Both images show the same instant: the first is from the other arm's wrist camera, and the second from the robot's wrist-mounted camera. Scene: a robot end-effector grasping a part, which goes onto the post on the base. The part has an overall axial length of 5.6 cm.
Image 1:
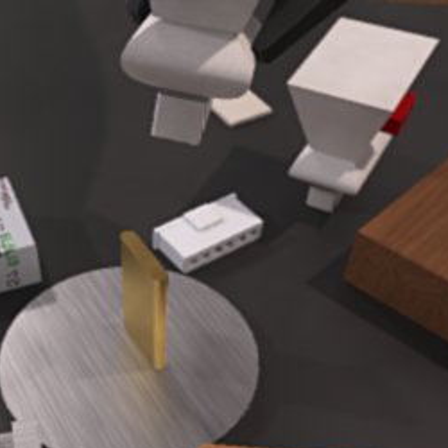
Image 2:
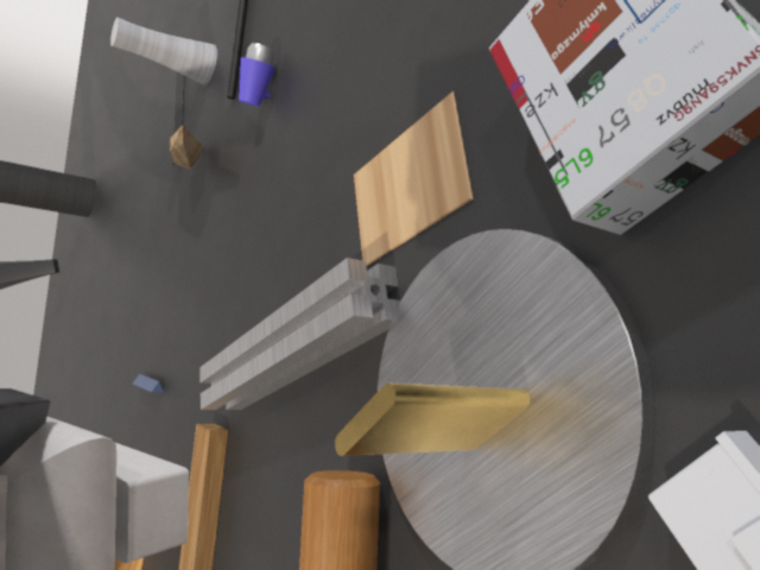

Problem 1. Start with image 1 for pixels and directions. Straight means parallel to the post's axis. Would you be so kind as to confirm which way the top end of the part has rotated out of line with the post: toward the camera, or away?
Away

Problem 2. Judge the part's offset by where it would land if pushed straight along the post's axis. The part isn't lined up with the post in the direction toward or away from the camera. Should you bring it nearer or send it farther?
Farther

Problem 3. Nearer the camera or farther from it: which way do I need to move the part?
Farther from it.

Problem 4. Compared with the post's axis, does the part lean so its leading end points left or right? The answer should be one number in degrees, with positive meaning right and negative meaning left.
-9

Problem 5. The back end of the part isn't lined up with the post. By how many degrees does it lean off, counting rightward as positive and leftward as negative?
+9°

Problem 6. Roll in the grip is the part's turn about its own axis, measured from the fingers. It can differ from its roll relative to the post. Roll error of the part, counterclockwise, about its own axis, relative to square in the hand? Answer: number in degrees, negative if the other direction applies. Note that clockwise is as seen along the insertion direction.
24

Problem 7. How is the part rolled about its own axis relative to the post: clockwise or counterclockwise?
clockwise
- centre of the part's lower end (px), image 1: (183, 118)
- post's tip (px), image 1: (143, 255)
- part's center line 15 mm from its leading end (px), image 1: (195, 55)
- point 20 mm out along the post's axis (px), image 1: (143, 202)
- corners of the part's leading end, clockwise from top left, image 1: (170, 94), (212, 103), (198, 145), (150, 135)
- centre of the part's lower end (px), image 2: (137, 483)
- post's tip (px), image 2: (363, 420)
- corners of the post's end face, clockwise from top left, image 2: (389, 379), (397, 400), (339, 459), (333, 439)
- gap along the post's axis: 47 mm
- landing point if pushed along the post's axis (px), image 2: (360, 470)
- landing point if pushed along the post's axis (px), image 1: (177, 257)
